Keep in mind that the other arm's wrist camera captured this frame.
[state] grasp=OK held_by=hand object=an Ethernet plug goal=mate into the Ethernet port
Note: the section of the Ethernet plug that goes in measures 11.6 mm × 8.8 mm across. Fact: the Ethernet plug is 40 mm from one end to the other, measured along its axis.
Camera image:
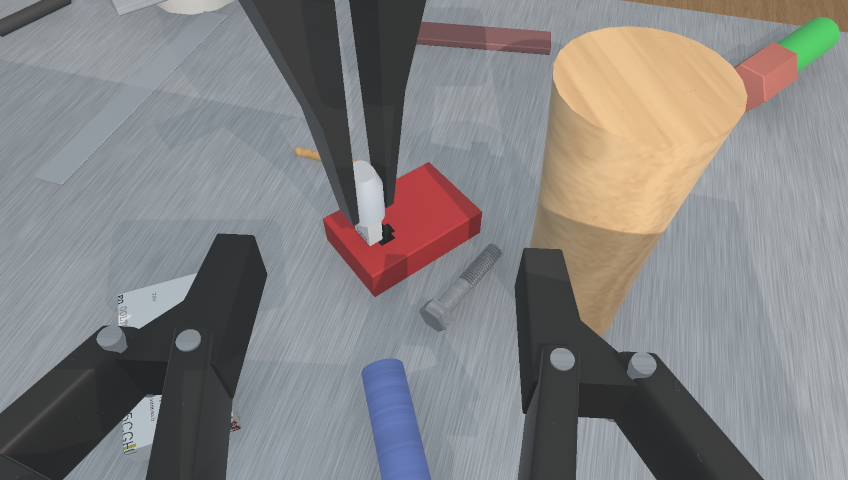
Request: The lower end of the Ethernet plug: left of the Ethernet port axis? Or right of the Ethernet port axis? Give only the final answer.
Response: Left

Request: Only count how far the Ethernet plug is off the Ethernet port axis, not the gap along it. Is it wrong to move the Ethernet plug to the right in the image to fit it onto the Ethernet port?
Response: No

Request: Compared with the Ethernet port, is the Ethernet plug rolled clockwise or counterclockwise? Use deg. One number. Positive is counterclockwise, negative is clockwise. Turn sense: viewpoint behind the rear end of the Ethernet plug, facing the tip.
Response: 0

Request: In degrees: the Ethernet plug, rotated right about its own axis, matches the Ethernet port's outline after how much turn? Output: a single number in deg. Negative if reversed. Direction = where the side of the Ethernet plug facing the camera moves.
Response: 0

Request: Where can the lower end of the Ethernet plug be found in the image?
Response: (368, 234)

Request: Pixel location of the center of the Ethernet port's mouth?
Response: (380, 233)

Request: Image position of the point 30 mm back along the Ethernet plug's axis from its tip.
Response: (363, 188)

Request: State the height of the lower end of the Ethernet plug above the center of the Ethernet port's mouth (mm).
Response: 1.6 mm

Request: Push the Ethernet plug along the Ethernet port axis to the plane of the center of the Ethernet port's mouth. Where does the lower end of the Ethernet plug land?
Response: (369, 236)

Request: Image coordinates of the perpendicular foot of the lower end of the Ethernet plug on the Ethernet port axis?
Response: (380, 230)

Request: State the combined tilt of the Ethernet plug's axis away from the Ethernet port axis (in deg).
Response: 0°
